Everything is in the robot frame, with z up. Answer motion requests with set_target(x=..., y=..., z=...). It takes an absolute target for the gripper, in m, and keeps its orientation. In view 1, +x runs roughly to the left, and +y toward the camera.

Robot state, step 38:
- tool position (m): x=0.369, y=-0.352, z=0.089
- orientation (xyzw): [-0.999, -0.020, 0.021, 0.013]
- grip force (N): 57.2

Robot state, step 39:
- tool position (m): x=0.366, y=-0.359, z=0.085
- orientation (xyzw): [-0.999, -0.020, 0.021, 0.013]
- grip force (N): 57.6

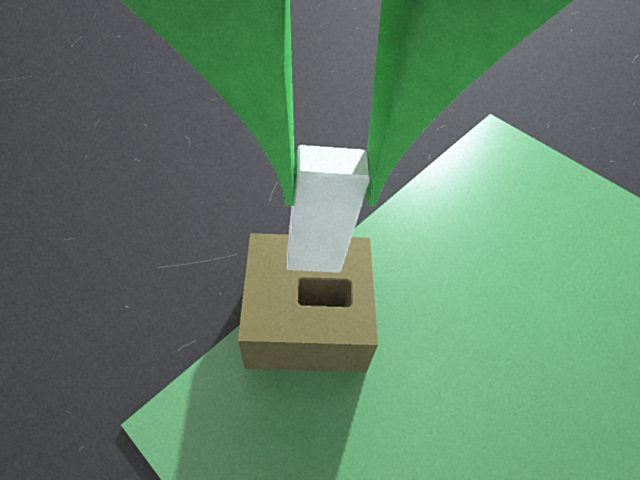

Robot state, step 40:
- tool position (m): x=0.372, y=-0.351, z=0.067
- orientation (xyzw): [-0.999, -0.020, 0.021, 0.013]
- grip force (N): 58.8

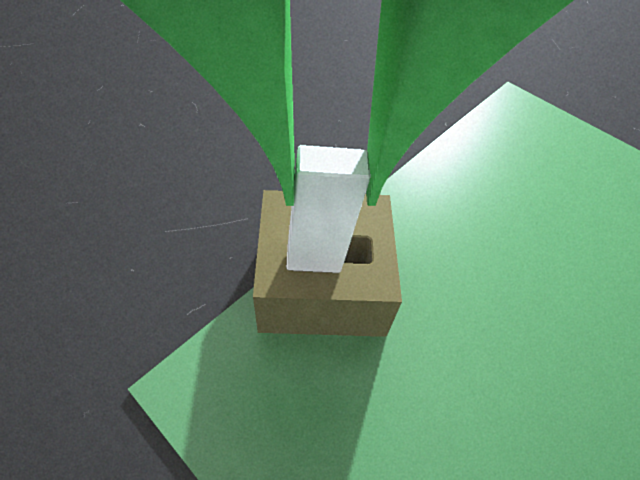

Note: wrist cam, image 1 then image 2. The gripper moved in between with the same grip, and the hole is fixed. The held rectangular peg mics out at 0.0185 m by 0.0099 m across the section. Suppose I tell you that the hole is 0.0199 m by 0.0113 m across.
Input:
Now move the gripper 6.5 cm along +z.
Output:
set_target(x=0.372, y=-0.351, z=0.132)

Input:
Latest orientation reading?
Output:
[-0.999, -0.020, 0.021, 0.013]
